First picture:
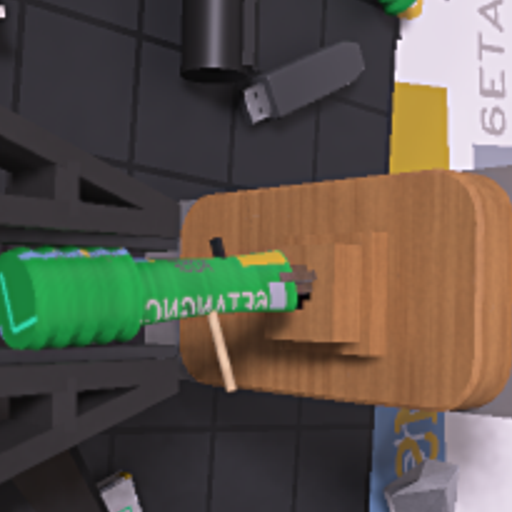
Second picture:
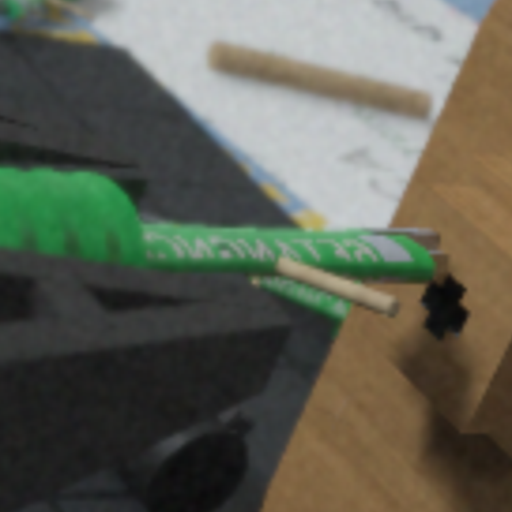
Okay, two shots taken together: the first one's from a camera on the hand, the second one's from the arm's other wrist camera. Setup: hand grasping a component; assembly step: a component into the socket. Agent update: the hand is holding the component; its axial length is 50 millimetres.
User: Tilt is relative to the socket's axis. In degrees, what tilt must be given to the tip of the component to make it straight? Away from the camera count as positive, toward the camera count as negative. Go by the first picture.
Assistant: -3°

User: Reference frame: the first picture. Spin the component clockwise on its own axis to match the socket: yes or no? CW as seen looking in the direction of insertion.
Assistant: yes

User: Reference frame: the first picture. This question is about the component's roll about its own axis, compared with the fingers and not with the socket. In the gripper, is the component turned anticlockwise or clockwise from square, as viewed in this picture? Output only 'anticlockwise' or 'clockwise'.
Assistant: anticlockwise

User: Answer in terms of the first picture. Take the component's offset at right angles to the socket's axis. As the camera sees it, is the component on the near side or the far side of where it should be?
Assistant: the near side

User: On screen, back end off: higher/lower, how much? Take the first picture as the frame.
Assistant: Lower, 4°

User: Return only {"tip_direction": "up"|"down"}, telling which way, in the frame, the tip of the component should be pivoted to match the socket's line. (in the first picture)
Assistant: {"tip_direction": "down"}
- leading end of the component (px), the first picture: (306, 279)
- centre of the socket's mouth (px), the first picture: (298, 292)
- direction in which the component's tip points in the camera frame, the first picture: [0.73, -0.07, 0.68]
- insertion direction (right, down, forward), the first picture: [0.76, 0.00, 0.64]
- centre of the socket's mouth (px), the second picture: (444, 307)
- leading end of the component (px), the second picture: (429, 256)
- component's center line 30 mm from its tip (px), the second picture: (145, 251)
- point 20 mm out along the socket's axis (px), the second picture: (252, 309)
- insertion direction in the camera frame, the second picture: [0.76, 0.00, 0.64]
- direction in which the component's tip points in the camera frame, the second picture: [0.71, 0.00, 0.71]
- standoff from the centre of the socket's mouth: 2 mm
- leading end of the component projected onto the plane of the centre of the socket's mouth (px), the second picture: (446, 257)
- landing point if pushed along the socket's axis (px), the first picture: (315, 279)
